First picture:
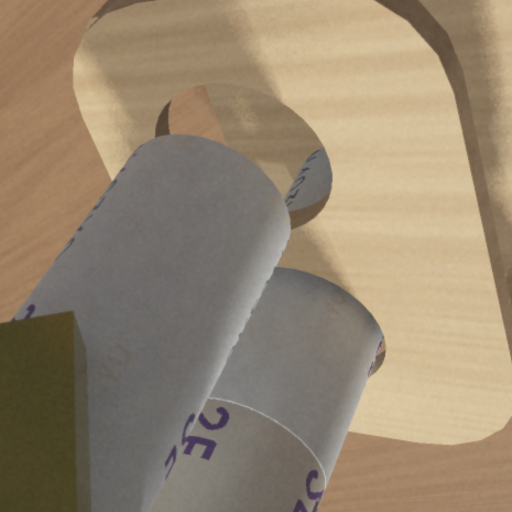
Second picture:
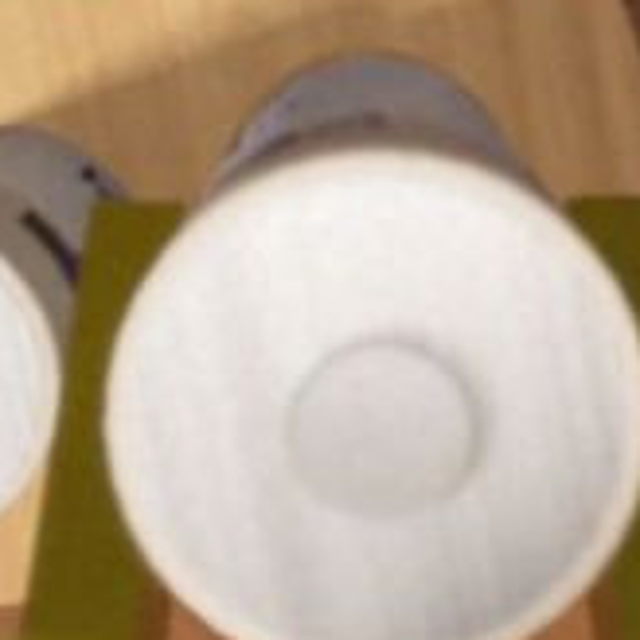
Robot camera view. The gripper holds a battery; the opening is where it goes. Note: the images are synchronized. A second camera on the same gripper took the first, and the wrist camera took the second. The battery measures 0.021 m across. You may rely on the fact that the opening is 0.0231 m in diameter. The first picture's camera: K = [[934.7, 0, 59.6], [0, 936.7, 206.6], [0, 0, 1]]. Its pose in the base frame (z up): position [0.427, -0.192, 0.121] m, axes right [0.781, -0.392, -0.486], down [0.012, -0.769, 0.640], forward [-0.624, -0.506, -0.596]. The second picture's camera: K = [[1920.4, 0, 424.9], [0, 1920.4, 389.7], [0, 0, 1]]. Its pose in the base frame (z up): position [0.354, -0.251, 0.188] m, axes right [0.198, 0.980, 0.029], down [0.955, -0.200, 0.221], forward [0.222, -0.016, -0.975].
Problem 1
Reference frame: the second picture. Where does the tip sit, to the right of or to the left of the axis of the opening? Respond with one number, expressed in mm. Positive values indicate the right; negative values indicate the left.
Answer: +0.3
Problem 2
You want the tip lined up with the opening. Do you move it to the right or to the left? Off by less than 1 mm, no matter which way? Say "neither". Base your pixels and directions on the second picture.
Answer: neither
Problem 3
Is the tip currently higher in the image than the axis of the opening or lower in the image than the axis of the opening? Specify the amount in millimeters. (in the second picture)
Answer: Higher, 0.8 mm
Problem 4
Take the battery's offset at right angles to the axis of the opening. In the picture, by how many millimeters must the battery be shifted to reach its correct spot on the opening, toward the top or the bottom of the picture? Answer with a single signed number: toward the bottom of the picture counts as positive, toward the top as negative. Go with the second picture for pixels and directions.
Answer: +0.8 mm
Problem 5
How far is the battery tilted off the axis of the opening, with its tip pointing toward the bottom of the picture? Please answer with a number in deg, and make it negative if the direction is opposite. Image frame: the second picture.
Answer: 0
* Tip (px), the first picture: (205, 204)
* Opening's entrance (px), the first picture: (239, 161)
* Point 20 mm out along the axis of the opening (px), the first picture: (172, 272)
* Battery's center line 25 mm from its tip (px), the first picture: (109, 360)
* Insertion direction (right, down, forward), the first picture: [0.49, -0.64, 0.60]
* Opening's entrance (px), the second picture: (369, 197)
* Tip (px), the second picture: (373, 200)
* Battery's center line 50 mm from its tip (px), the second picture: (377, 328)
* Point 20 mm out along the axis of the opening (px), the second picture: (369, 233)
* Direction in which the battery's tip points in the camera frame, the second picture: [-0.03, -0.22, 0.97]
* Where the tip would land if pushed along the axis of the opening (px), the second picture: (373, 186)
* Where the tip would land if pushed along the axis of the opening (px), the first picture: (233, 159)
